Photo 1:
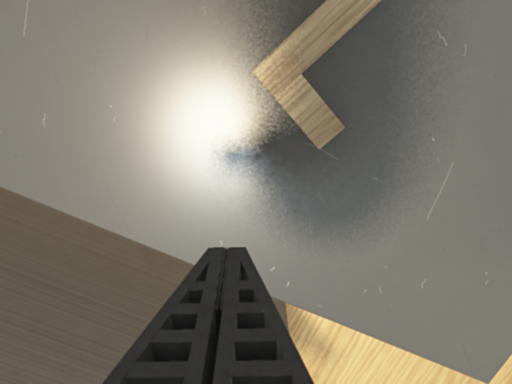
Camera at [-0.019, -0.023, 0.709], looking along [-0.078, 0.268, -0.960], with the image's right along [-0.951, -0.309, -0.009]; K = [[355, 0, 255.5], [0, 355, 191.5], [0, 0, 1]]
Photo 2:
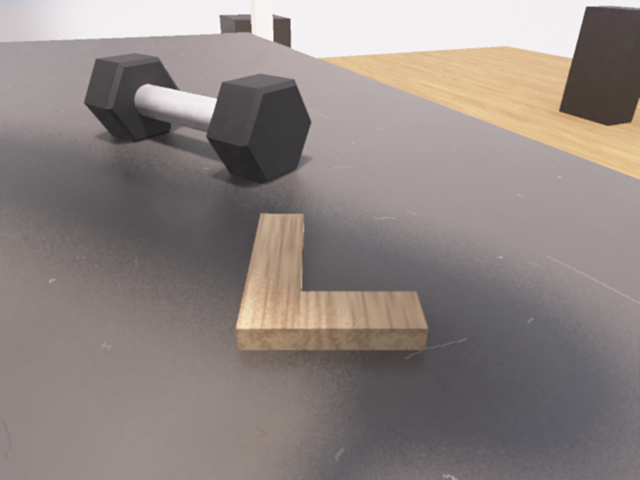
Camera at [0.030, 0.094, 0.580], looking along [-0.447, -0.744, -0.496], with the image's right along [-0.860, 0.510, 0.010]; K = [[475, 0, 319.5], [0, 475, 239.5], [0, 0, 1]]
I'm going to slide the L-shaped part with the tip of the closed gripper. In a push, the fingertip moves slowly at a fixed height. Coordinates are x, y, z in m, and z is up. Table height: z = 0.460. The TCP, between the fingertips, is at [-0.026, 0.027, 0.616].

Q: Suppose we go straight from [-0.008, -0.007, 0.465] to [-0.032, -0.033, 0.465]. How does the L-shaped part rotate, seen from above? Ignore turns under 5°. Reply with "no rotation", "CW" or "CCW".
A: no rotation
